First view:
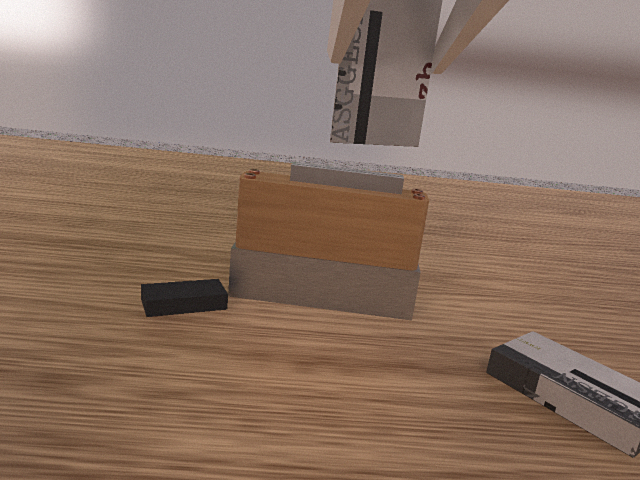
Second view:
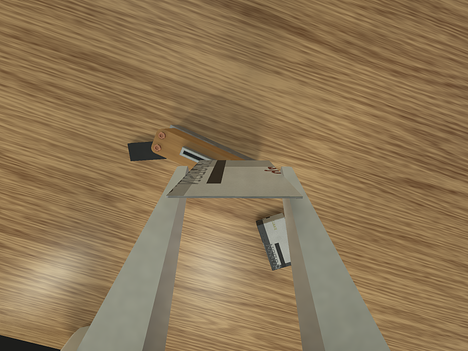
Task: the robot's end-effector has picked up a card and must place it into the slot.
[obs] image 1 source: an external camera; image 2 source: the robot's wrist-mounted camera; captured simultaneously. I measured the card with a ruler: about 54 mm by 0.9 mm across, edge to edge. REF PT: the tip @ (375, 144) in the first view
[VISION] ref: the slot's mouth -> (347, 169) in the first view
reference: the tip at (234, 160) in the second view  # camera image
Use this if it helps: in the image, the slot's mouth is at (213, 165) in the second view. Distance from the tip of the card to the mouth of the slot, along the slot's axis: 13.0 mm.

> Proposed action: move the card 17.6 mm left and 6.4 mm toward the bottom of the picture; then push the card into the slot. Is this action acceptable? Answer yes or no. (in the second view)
No. Roll the card 24° clockwise, as seen from its back end. Then make that move, and push it straight in.
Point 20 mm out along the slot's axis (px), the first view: (352, 132)
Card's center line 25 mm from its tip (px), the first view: (381, 98)
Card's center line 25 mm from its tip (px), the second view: (234, 167)
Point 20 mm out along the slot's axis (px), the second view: (211, 170)
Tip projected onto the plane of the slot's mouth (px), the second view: (234, 158)
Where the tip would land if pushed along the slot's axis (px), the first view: (372, 167)
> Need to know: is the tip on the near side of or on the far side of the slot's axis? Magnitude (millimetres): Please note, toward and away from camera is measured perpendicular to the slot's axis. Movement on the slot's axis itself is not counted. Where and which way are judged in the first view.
13.3 mm to the far side
